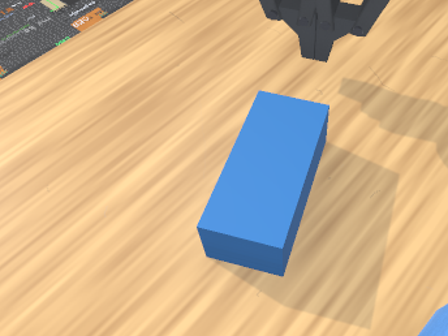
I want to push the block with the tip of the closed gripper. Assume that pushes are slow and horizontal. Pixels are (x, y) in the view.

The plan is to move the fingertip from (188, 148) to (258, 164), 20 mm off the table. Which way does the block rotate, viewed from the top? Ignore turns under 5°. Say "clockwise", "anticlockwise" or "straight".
straight
